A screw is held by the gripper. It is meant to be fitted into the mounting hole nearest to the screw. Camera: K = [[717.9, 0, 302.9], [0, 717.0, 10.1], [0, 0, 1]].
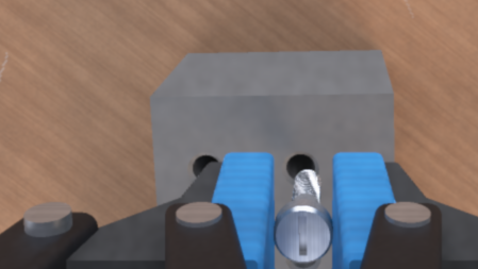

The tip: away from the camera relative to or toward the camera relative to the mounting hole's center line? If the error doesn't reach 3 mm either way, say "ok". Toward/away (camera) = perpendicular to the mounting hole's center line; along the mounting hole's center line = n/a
ok
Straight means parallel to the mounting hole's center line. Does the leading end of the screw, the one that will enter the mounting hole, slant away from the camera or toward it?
away
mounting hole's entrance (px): [300, 169]
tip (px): [307, 181]
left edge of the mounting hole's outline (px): [286, 167]
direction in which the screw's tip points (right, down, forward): [0.04, -0.14, 0.99]
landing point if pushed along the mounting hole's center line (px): [308, 170]
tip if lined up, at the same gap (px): [299, 180]
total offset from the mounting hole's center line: 1 mm
